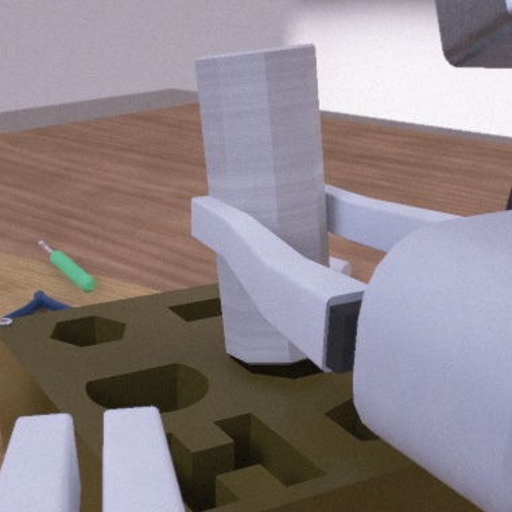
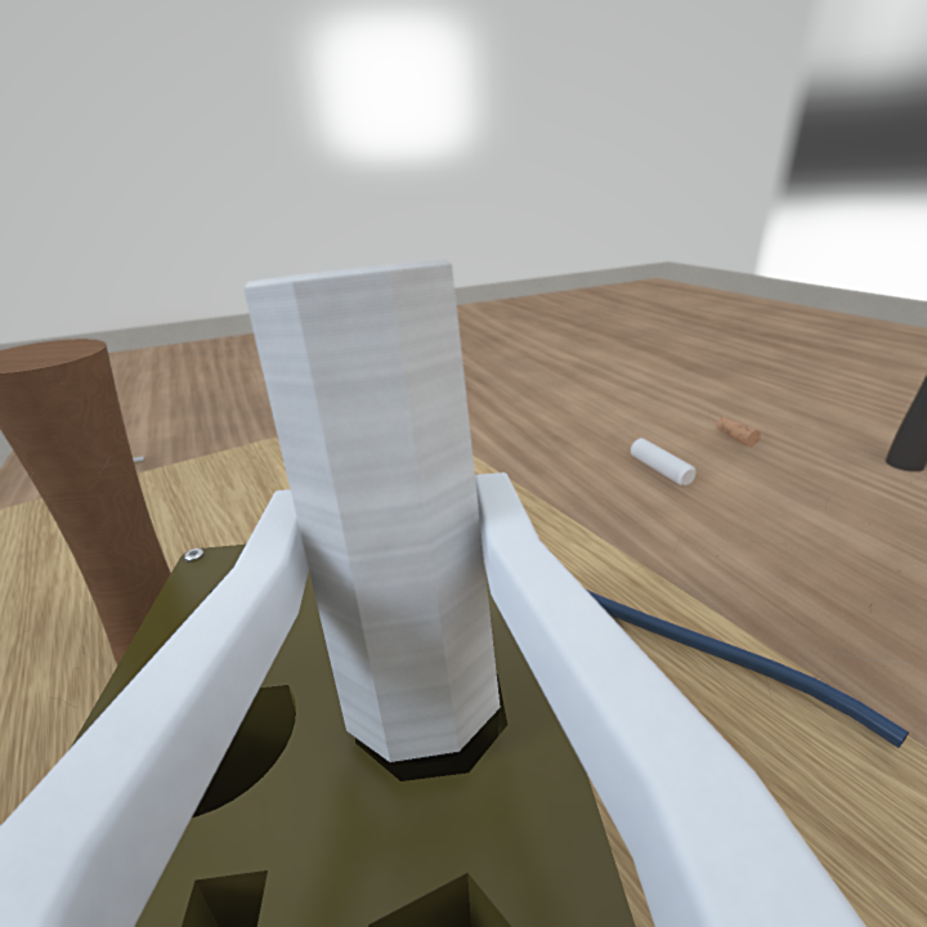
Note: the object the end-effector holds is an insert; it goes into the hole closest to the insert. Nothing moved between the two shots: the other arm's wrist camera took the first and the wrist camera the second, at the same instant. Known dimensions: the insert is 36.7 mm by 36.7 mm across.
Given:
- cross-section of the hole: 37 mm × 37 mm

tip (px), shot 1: [280, 348]
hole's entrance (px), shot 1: [284, 355]
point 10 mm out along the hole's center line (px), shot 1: [285, 330]
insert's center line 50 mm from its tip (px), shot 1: [268, 210]
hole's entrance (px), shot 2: [430, 706]
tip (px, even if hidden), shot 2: [423, 698]
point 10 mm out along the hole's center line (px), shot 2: [428, 679]
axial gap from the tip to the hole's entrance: 3.1 mm
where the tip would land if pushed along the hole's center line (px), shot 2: [424, 706]
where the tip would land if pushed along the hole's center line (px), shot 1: [280, 356]
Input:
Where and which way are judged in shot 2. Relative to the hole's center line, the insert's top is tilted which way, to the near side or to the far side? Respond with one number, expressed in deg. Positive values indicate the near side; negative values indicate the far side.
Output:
-8.7
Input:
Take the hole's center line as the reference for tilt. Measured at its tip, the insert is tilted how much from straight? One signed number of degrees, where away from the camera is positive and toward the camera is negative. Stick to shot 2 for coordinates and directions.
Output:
-8.7°
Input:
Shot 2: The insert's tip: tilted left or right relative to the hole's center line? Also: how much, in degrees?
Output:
right, 2.9°
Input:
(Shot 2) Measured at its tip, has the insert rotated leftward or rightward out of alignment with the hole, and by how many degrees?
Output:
Rightward, 2.9°
